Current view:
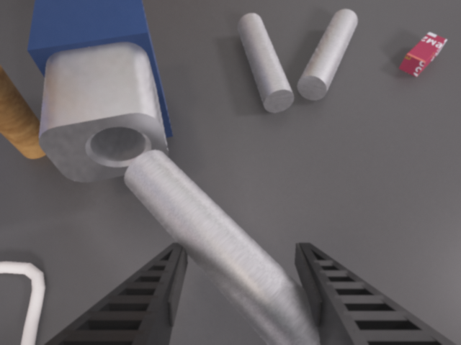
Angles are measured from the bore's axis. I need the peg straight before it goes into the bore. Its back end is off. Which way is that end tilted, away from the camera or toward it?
Toward the camera.
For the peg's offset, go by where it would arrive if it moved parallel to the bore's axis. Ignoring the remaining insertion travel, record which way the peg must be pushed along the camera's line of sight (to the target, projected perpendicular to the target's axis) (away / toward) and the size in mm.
Toward, 3.8 mm
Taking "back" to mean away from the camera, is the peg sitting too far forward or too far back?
too far back
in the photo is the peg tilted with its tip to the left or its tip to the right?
left
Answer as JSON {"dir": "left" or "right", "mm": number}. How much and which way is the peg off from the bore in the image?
{"dir": "right", "mm": 10.4}
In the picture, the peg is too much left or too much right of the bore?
Too much right
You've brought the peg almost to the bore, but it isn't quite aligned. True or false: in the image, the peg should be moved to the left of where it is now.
True
